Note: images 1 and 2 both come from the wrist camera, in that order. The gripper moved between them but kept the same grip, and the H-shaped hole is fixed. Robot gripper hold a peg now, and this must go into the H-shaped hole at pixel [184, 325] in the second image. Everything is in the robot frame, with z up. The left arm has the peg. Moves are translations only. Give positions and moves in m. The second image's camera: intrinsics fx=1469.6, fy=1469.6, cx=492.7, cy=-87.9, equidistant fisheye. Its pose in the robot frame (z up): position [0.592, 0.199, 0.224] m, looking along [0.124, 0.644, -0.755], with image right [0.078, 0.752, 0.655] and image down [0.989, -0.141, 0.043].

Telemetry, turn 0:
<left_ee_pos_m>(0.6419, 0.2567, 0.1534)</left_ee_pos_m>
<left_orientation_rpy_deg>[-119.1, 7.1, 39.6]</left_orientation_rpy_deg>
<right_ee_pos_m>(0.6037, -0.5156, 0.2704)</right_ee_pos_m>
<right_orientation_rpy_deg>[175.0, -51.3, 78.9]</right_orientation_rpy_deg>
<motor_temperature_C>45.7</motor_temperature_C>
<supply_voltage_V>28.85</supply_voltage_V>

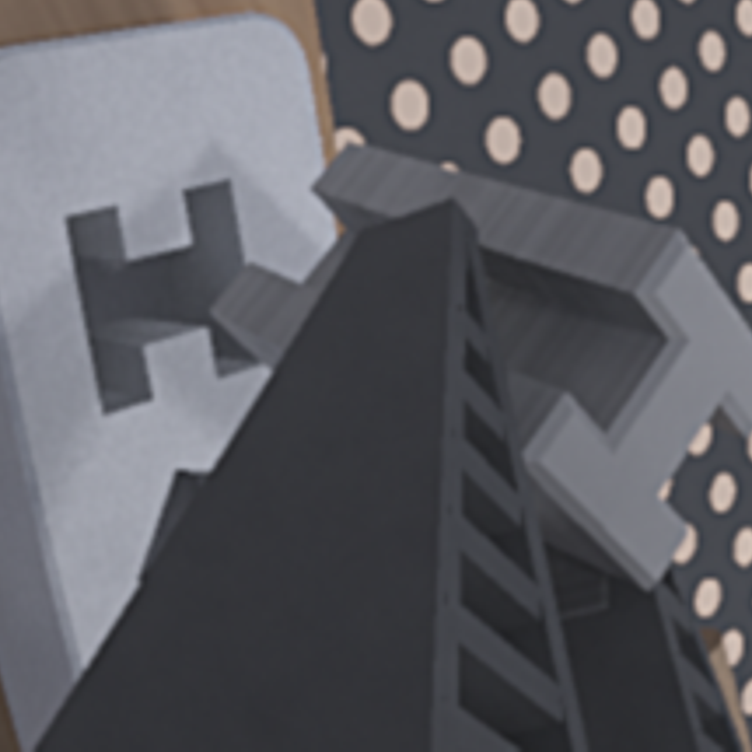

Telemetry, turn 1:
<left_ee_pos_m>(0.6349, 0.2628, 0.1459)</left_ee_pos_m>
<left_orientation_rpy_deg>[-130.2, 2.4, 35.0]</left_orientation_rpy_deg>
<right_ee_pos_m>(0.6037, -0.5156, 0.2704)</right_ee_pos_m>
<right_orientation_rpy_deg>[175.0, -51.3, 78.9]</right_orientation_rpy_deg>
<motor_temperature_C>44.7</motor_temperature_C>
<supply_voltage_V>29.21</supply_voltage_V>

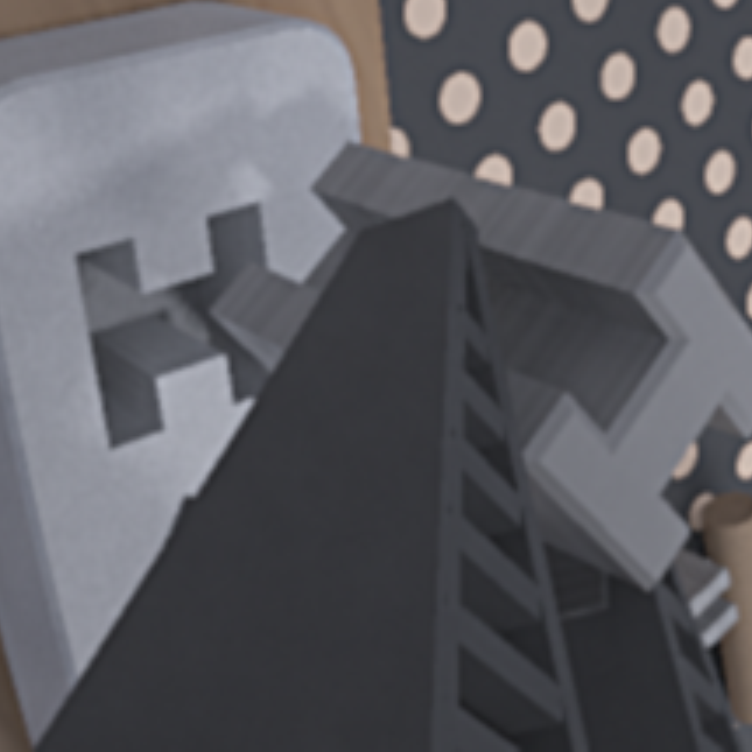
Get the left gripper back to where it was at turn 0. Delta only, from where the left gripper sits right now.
(0.0070, -0.0061, 0.0075)

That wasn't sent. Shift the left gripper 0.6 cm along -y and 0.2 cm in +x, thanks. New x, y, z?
(0.6369, 0.2568, 0.1459)

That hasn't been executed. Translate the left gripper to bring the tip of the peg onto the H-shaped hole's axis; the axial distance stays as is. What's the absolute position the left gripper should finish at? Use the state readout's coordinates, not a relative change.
(0.6394, 0.2549, 0.1459)
